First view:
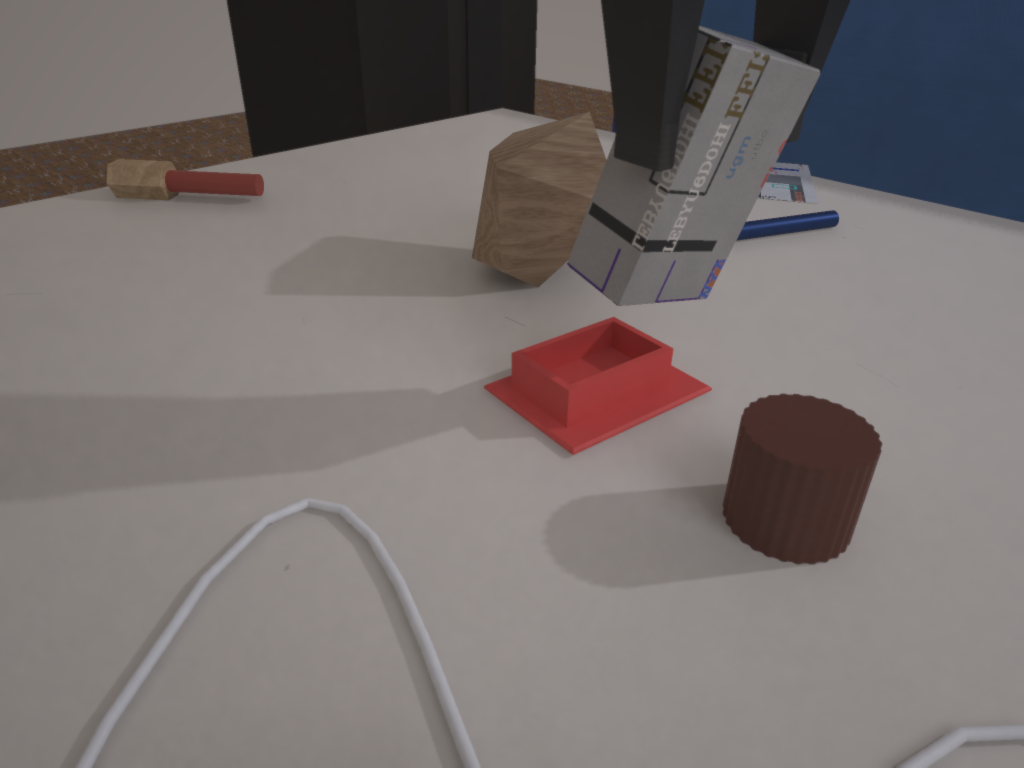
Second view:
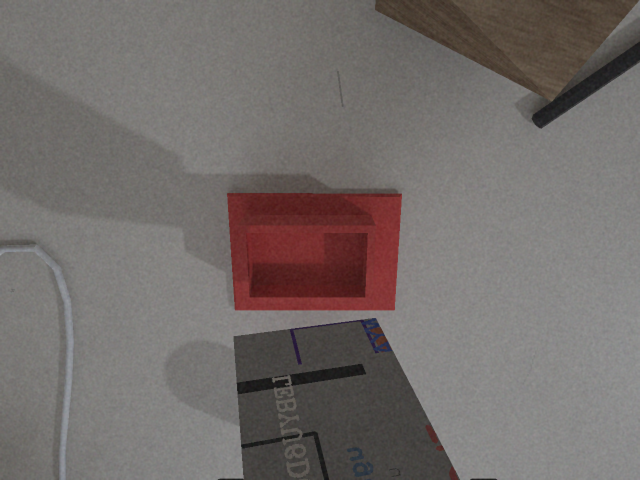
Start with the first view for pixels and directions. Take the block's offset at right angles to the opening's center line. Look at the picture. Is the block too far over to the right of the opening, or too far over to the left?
right
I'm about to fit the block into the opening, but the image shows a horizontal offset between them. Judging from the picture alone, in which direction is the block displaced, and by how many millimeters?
Right, 12 mm.
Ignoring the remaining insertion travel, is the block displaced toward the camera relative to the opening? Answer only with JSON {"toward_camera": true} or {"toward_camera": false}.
{"toward_camera": true}
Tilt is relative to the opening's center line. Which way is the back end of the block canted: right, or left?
It's canted right.
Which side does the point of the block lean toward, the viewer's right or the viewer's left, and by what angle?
The viewer's left, 17°
